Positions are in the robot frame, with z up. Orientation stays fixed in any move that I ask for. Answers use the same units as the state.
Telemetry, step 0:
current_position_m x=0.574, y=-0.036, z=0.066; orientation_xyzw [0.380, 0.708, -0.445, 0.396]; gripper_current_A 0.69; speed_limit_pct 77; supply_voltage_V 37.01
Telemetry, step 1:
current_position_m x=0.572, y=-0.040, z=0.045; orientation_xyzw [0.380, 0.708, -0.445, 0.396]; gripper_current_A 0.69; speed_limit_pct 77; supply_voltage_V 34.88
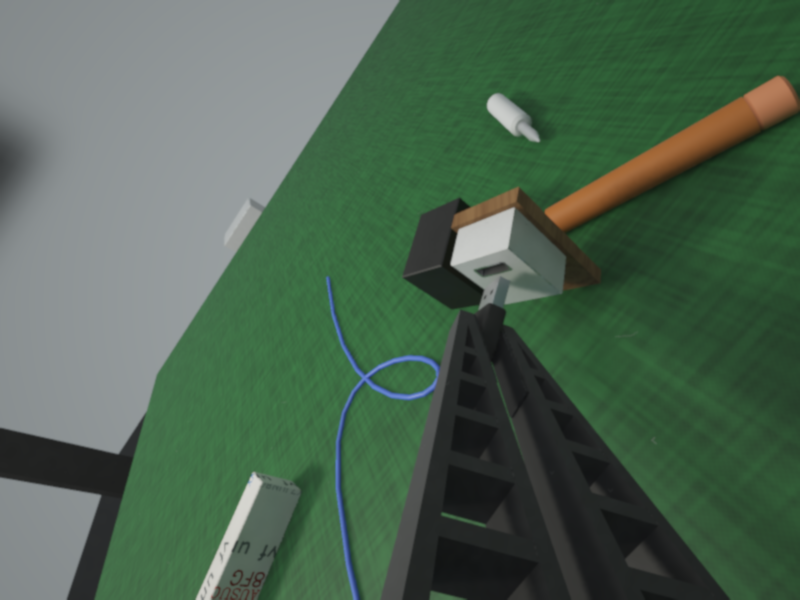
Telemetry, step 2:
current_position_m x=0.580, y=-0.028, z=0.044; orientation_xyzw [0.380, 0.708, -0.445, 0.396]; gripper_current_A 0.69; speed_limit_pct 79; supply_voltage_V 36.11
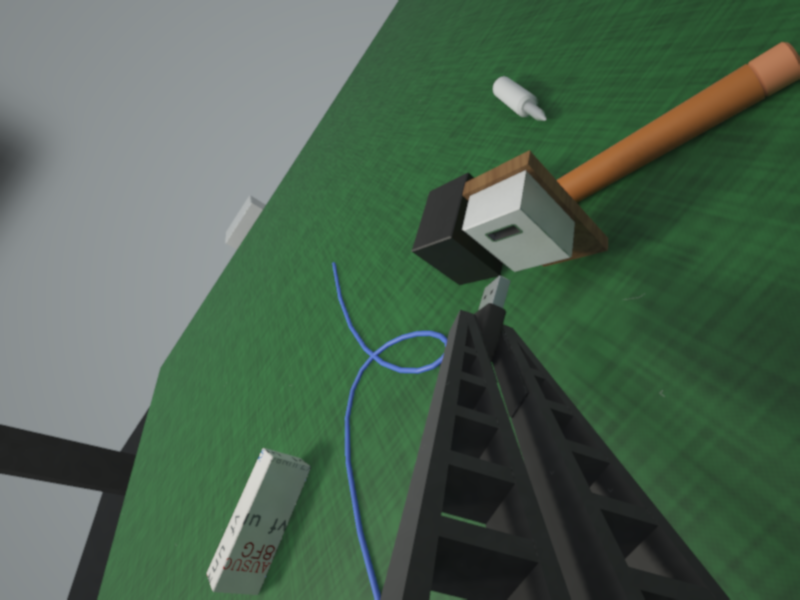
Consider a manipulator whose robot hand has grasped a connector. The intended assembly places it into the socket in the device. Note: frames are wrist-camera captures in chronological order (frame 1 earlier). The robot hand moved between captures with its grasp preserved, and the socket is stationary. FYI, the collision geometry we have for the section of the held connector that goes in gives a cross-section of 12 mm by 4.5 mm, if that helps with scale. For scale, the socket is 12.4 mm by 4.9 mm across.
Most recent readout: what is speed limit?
79%

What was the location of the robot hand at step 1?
x=0.572, y=-0.040, z=0.045

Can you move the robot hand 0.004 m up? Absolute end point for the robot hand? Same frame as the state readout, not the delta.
x=0.580, y=-0.028, z=0.048
